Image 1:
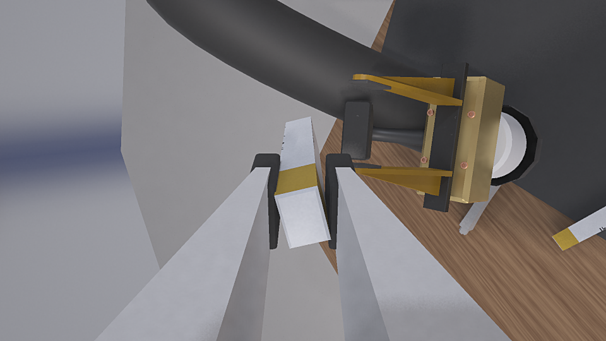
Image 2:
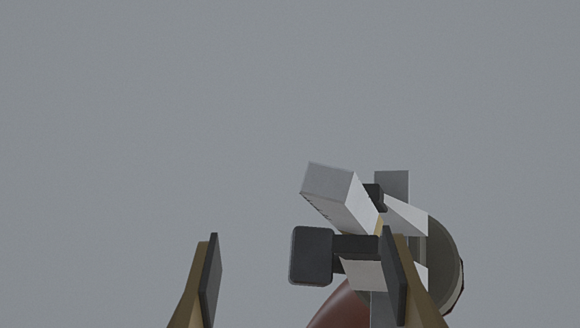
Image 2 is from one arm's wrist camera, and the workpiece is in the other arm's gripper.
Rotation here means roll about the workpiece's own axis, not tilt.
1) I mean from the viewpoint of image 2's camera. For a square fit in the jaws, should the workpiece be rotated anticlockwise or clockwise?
Anticlockwise
